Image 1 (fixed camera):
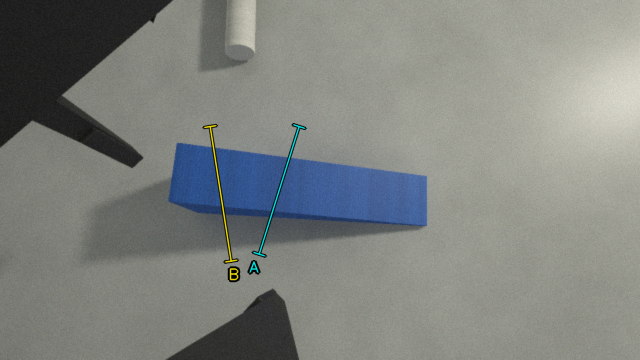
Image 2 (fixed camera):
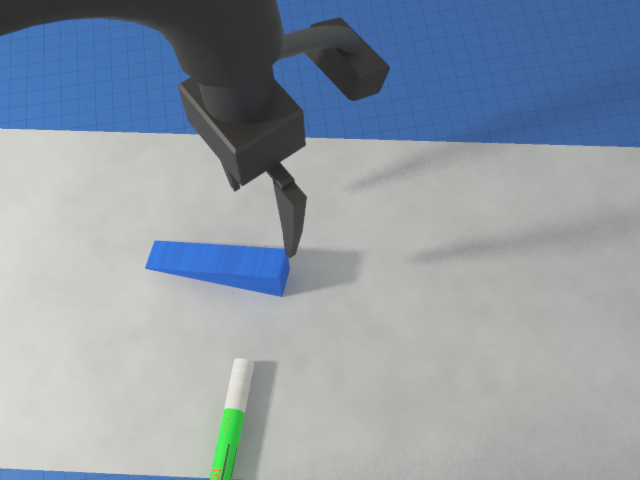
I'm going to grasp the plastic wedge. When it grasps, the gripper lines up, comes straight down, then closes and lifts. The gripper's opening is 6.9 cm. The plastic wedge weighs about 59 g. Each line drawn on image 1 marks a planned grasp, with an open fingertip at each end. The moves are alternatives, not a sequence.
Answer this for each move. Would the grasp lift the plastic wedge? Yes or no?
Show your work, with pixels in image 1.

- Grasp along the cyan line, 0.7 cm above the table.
Open fingertips: (259, 254) and (299, 126)
Way in: clear.
The fingers overlap it by 2.1 cm from their tips.
Width at the pads: 2.7 cm
Once gripped, the pads press on it about 10° from head-on.
Weight: about 59 g
Center of mass: (277, 188), 0.0 cm horizontally from the middle of where it's gripped
The pads can hold that.
Answer: Yes

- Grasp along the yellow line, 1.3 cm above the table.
Open fingertips: (210, 126) and (231, 261)
Way in: clear.
The fingers overlap it by 2.4 cm from their tips.
Width at the pads: 2.7 cm
Once gripped, the pads press on it about 15° from head-on.
Weight: about 59 g
Center of mass: (277, 188), 2.9 cm horizontally from the middle of where it's gripped
The pads can hold that.
Answer: Yes
